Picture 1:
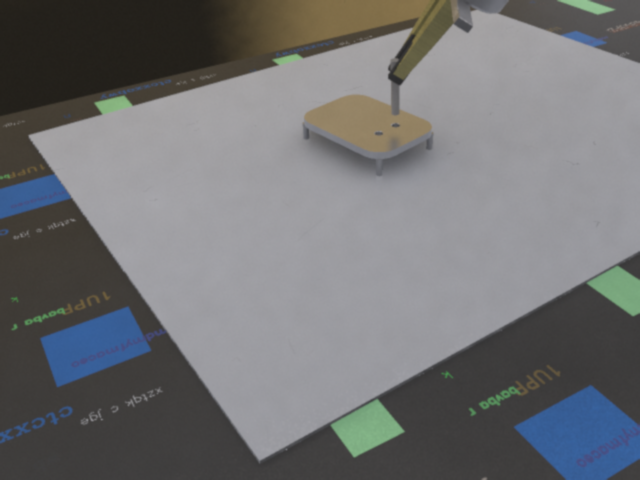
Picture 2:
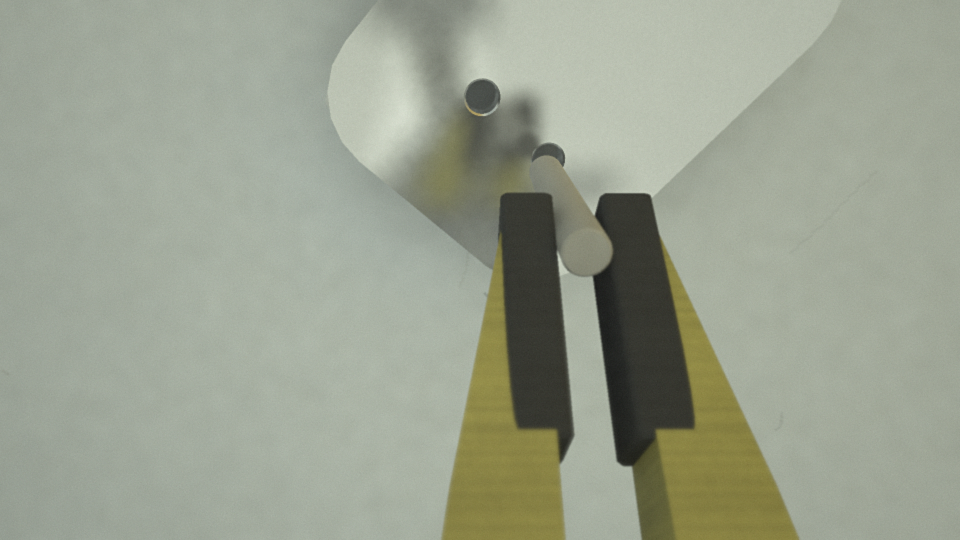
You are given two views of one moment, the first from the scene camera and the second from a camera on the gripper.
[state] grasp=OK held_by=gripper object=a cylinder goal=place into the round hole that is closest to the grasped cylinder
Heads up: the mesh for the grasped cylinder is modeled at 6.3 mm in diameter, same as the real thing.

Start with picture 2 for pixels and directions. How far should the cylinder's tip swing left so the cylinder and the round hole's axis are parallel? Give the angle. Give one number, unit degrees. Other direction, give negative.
4
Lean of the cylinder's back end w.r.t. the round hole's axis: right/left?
Left
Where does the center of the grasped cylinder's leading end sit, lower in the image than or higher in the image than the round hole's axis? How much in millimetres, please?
1 mm higher
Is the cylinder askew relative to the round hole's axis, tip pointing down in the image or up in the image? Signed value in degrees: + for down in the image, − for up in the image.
2
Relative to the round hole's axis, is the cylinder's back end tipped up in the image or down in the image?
Up
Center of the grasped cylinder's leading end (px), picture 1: [395, 113]
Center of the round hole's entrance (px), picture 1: [395, 125]
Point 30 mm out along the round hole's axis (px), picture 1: [396, 89]
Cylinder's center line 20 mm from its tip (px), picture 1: [395, 90]
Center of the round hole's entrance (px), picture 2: [547, 160]
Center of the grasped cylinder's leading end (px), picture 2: [545, 171]
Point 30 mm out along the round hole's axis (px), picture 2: [581, 205]
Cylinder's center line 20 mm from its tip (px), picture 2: [559, 199]
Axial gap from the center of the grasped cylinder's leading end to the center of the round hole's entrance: 11 mm
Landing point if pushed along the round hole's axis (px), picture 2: [536, 157]
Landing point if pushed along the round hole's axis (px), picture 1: [395, 126]
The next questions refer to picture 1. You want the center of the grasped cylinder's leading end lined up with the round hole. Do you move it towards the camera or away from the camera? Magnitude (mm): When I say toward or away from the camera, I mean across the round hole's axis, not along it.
3 mm away
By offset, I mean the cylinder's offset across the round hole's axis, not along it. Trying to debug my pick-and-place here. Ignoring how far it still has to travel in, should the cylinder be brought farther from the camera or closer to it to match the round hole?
Farther
